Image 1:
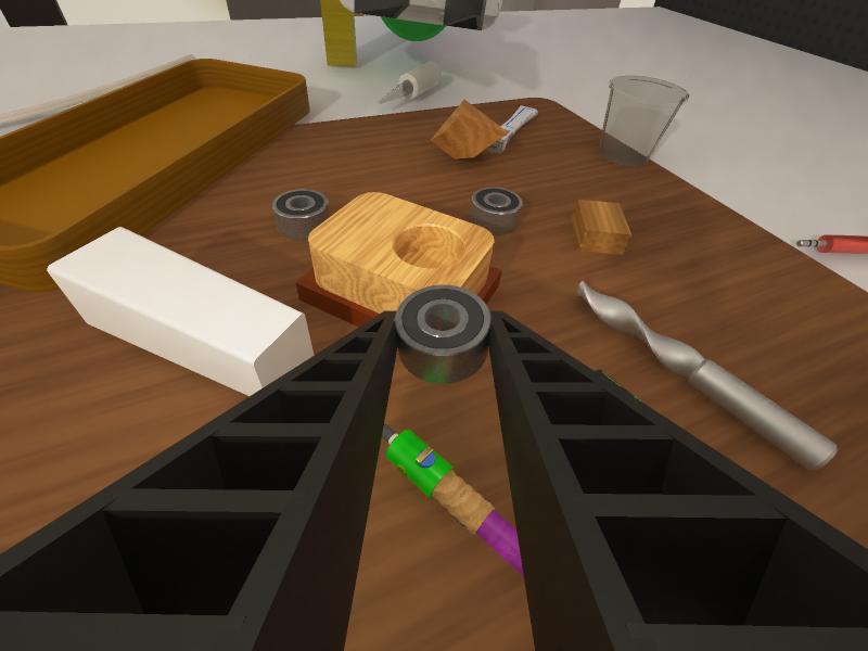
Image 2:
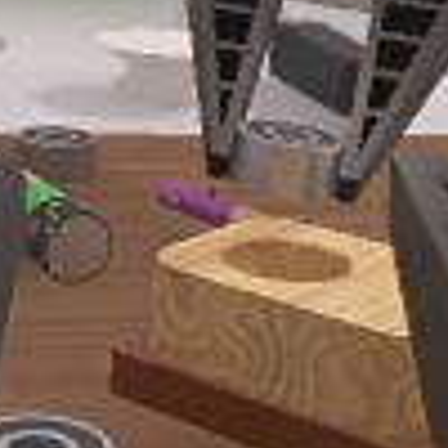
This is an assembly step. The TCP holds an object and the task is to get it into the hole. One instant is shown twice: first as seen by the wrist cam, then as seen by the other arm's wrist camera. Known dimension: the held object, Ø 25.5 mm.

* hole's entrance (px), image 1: (429, 244)
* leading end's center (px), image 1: (443, 346)
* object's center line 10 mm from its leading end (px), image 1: (442, 322)
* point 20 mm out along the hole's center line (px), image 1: (432, 195)
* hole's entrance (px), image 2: (285, 258)
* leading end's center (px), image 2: (281, 184)
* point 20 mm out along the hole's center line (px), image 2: (295, 160)
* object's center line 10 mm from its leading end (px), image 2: (289, 142)
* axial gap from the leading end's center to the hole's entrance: 2 mm
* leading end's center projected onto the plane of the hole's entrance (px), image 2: (281, 191)
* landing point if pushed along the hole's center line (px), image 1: (442, 349)
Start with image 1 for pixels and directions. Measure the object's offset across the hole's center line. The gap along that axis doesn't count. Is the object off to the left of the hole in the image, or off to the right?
It's off to the right.
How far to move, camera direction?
50 mm away from the camera.
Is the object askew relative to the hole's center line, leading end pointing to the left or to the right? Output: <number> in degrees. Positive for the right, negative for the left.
4
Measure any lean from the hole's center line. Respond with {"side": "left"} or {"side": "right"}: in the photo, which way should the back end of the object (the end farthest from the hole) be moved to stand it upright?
{"side": "right"}
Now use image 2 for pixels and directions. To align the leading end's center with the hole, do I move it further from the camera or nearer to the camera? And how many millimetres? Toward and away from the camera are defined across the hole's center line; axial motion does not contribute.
nearer, 50 mm
